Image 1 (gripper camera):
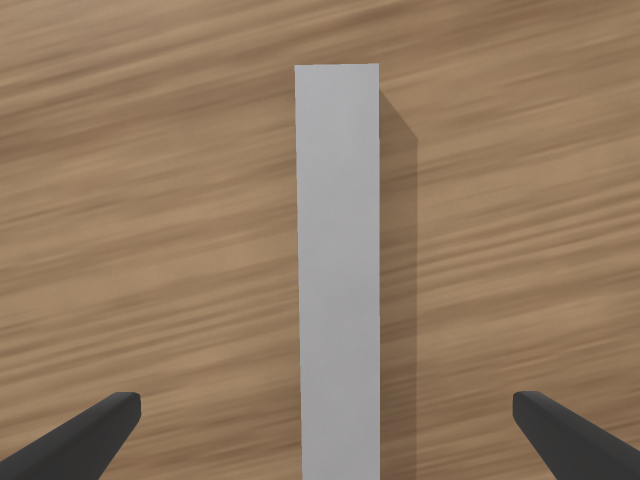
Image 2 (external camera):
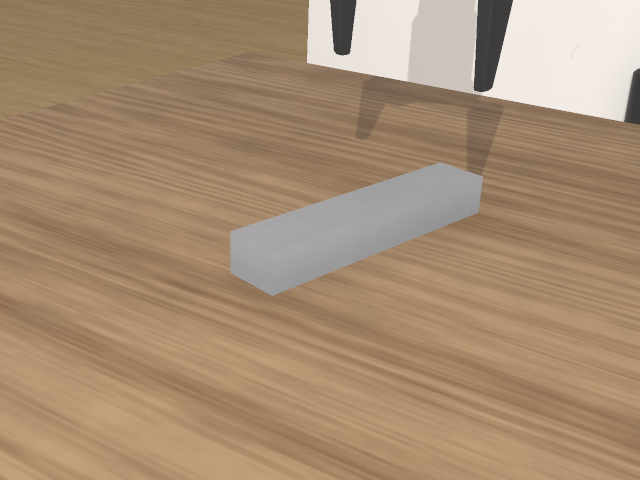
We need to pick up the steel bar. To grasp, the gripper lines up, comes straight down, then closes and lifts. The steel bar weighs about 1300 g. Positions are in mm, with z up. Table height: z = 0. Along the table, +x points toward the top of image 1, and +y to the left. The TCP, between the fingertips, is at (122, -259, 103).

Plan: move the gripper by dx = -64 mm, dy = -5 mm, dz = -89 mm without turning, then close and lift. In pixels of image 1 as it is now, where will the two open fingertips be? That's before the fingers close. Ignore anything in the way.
(232, 449) and (440, 449)

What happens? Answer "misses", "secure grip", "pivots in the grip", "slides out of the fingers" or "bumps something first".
pivots in the grip

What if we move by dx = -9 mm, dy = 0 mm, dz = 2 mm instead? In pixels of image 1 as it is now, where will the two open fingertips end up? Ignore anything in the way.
(136, 442) and (513, 441)

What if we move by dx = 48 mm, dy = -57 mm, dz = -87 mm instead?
(343, 216) and (565, 214)

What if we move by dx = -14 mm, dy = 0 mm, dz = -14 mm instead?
(161, 430) and (491, 430)
